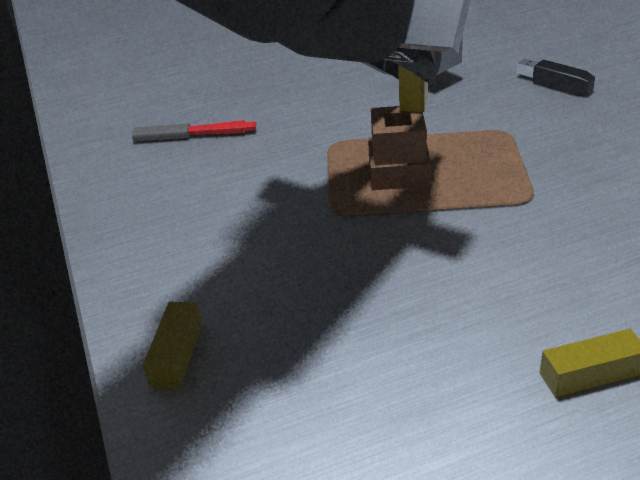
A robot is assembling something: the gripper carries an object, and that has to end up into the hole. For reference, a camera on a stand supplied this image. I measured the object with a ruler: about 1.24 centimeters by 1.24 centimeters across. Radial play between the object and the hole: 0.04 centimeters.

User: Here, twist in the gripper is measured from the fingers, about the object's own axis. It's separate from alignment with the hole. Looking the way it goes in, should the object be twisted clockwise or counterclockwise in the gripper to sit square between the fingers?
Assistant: It should be twisted clockwise in the gripper.

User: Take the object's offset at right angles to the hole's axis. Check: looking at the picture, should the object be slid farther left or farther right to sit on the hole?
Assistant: Farther left

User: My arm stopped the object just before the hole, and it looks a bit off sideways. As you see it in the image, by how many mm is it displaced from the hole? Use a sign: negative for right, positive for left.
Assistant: -7.9 mm

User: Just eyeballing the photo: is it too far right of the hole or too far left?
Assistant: It's too far right.

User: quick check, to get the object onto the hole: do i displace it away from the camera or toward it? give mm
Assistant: toward the camera, 10.8 mm

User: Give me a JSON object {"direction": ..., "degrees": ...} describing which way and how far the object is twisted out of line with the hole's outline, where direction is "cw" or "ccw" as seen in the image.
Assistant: {"direction": "cw", "degrees": 14}
